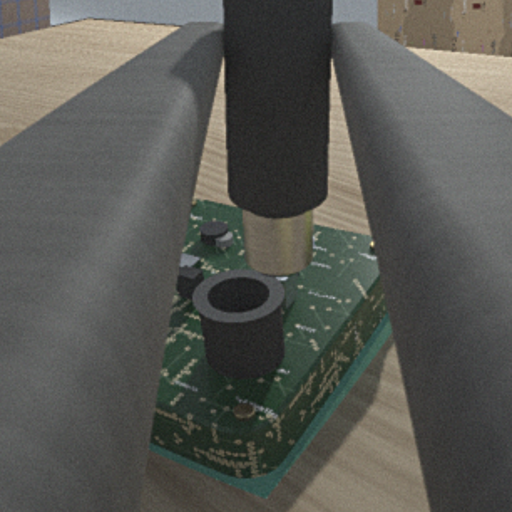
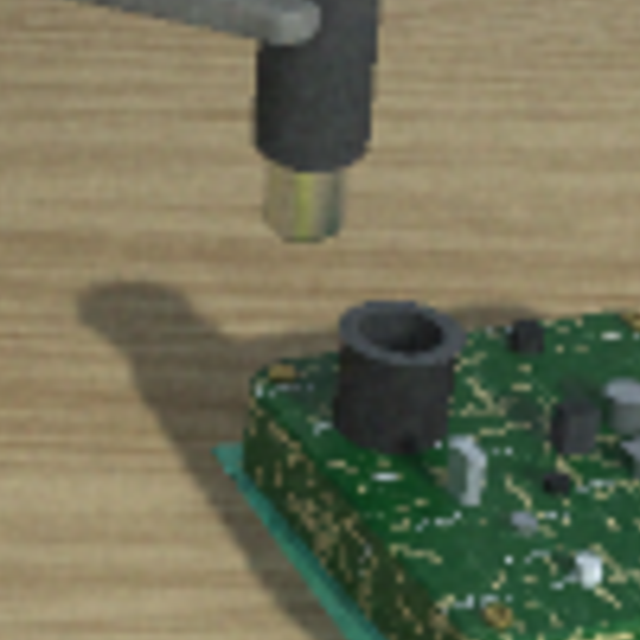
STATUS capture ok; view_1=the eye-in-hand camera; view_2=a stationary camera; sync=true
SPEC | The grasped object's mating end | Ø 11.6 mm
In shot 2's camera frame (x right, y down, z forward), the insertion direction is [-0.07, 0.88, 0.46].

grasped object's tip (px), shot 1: (278, 264)
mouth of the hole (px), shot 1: (238, 294)
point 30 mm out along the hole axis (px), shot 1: (223, 155)
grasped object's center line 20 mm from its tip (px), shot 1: (277, 157)
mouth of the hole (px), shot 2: (402, 332)
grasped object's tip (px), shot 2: (303, 229)
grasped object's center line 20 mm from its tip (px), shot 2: (313, 102)
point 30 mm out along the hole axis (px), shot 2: (427, 141)
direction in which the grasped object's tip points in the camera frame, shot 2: [-0.03, 0.87, 0.50]
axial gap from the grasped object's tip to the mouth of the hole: 14.8 mm
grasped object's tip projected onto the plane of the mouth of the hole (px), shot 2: (292, 322)
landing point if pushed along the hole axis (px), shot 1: (284, 332)
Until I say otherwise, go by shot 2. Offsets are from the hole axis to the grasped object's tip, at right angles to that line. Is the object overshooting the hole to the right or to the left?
left
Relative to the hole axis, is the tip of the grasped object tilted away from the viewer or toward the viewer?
away
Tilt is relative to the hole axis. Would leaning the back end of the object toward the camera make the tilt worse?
Yes
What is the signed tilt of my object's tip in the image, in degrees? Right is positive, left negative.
2°
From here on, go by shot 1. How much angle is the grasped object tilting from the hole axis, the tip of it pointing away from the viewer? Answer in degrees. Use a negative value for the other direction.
1
